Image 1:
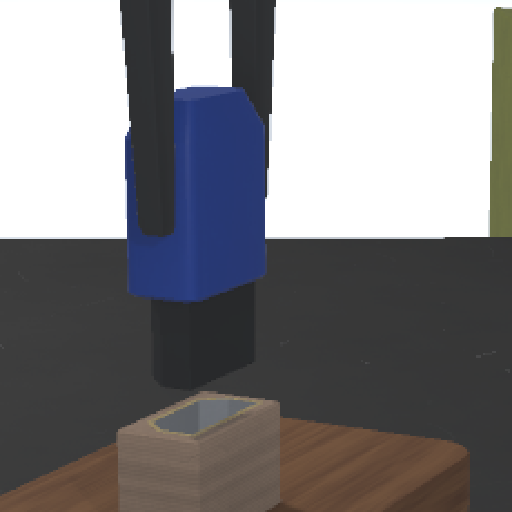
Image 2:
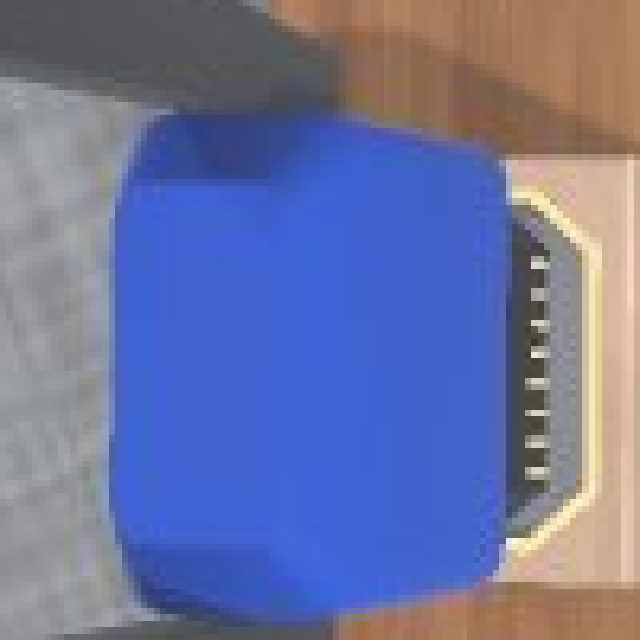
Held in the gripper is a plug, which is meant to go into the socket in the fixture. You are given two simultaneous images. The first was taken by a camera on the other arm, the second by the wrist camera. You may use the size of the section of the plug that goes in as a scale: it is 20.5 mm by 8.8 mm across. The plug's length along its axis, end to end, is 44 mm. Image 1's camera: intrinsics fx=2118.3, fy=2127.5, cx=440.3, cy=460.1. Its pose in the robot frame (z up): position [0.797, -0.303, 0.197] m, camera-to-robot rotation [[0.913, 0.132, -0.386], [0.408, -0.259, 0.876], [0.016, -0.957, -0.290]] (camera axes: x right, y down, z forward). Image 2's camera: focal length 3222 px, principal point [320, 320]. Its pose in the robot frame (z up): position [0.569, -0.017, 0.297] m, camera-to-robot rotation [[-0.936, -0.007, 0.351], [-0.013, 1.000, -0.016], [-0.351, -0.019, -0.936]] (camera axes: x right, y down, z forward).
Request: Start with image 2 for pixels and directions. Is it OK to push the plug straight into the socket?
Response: Yes. It's lined up and straight, so guide it straight in.
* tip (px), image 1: [200, 373]
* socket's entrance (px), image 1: [200, 414]
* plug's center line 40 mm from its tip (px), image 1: [195, 122]
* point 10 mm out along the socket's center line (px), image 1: [199, 354]
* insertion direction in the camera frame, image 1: [-0.02, 0.96, 0.29]
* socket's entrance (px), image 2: [514, 370]
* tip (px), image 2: [479, 367]
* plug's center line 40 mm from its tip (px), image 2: [230, 364]
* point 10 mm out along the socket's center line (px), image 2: [465, 369]
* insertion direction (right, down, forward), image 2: [0.35, 0.02, 0.94]
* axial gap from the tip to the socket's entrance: 6.9 mm
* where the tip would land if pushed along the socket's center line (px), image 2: [512, 368]
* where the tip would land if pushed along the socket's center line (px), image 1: [201, 415]
